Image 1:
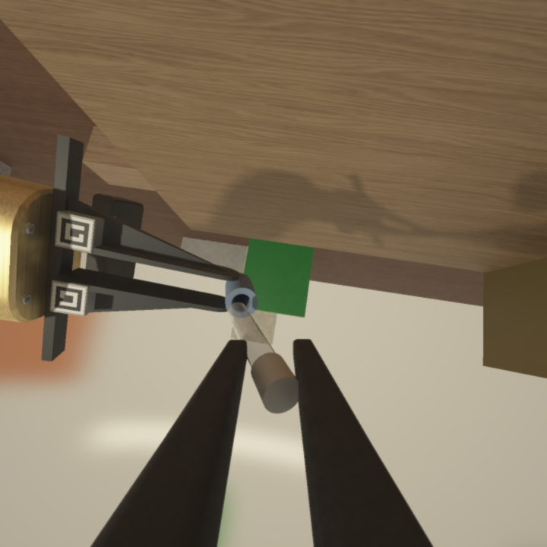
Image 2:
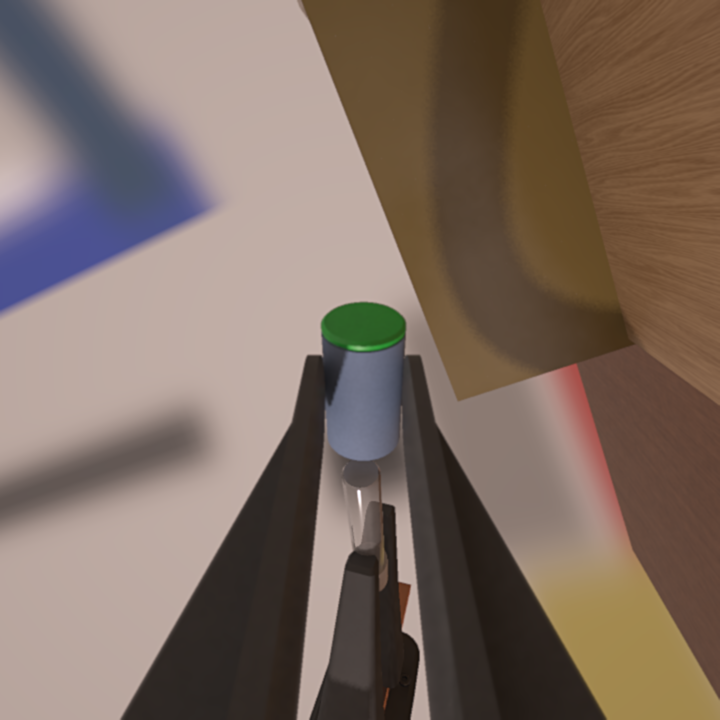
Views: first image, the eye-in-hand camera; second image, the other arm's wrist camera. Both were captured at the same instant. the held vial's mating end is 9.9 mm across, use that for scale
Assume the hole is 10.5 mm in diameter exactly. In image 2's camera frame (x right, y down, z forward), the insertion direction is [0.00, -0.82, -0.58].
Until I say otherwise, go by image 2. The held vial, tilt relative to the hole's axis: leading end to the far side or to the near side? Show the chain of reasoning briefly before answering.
Leading end at (360, 472)
30 mm back along its center line: (366, 528)
If it were straight, that would be at (361, 543)
The difference has a component of 13.7 px to the far side
At about 3.0 px/mm, that's 13.7 / 3.0 = 4.6 mm
Its tail end leans asin(4.6 / 30) = 9° that way, so its leading end points to the near side
So: near side

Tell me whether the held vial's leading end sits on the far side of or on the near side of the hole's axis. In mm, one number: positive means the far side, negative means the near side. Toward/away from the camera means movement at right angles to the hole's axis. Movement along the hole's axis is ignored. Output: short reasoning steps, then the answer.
Image 2: leading end at (360, 472), hole at (363, 433)
Image 1: leading end at (236, 310), hole at (241, 303)
Let g be the gap along the axis, d the offset away from image 2's camera, and s the offset to the right in image 2
s ≈ -0.7 mm
In image 2 it looks 9.6 mm out along the axis: 0.72 g - 0.69 d = 9.6
In image 1 it looks -3.2 mm across the axis (right is positive): 0.93 d + 0.37 s = -3.2
Solving: g = 10.3 mm, d = -3.2 mm
So: -3.2
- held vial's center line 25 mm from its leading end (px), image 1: (248, 332)
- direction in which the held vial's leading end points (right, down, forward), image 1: [-0.33, -0.25, 0.91]
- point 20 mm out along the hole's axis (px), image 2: (363, 487)
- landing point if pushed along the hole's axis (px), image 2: (360, 442)
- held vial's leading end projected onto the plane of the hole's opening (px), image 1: (235, 303)

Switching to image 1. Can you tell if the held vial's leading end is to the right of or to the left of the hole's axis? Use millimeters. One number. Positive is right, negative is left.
-3.2

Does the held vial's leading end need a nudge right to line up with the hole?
yes
